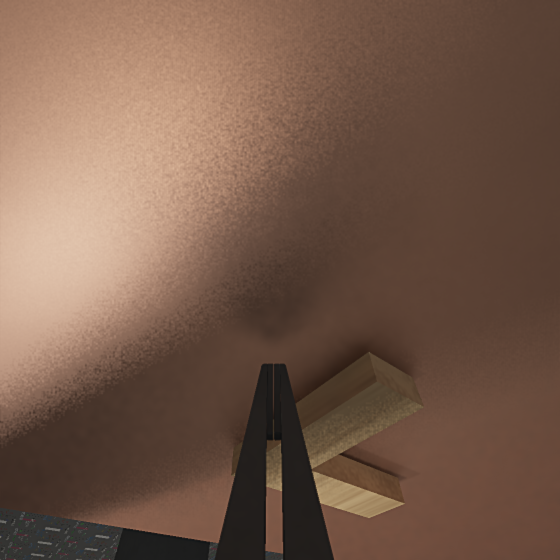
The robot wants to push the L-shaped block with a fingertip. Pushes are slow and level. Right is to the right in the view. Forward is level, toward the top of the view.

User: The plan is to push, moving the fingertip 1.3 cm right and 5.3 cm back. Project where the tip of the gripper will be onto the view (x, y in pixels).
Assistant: [301, 435]

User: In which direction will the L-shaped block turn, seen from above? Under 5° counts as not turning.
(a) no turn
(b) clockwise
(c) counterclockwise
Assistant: a

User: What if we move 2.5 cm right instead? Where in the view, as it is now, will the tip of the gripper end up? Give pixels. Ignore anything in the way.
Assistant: [338, 366]
